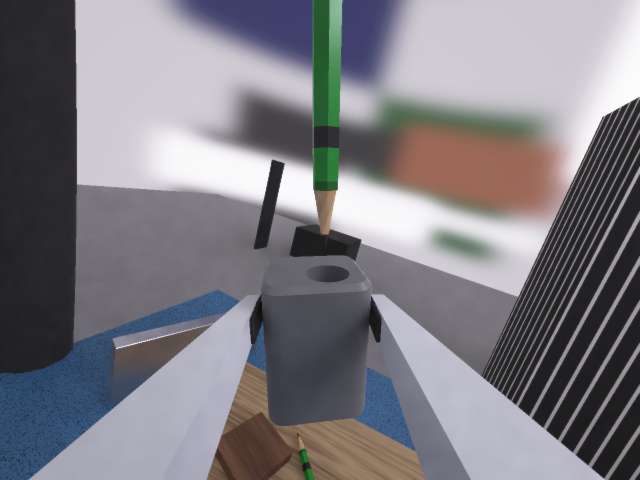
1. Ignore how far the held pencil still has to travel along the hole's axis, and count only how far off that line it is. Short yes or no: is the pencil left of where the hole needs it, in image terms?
Yes

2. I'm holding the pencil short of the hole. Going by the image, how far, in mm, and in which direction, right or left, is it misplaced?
1.3 mm, left
